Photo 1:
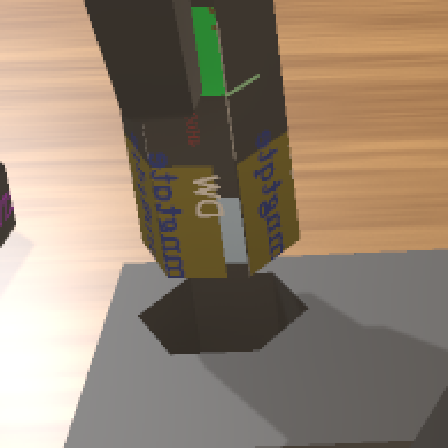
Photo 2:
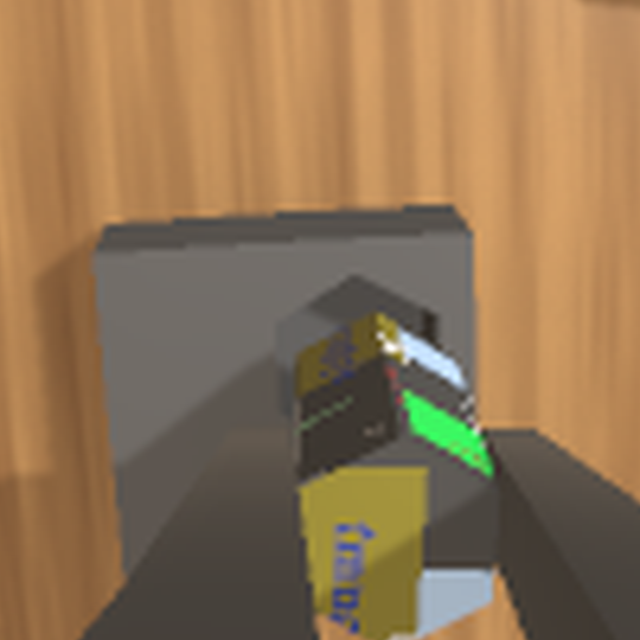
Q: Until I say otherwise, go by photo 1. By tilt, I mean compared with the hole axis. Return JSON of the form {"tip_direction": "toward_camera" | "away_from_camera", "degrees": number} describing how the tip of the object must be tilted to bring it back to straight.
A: {"tip_direction": "toward_camera", "degrees": 2}
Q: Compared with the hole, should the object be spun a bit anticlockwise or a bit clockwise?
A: anticlockwise
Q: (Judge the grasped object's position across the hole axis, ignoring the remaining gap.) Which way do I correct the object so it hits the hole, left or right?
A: left
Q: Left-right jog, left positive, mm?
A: 1.2 mm
